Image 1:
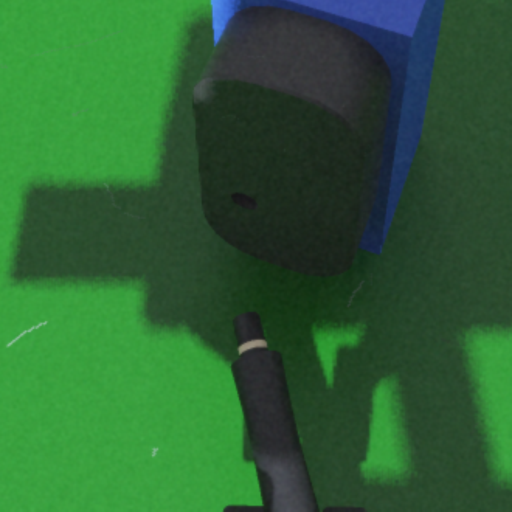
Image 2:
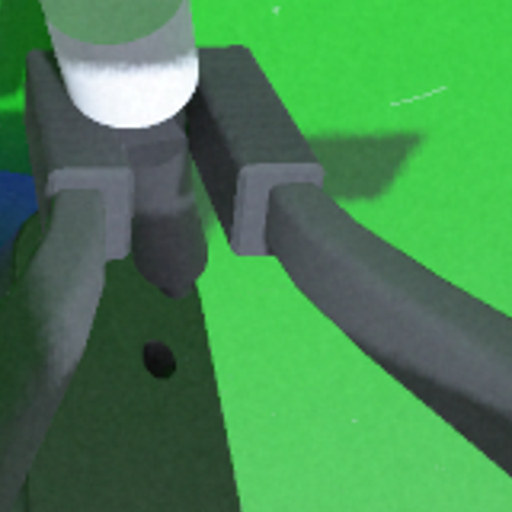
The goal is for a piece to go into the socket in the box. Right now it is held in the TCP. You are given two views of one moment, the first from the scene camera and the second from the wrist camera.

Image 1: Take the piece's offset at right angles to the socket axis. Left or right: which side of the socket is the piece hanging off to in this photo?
right
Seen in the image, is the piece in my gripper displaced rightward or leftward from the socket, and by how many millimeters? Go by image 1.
Rightward, 7.6 mm
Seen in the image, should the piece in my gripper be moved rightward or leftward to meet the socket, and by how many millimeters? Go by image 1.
Leftward, 7.6 mm
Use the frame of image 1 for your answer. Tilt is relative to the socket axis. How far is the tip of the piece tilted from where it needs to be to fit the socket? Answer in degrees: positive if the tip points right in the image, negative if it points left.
-34°
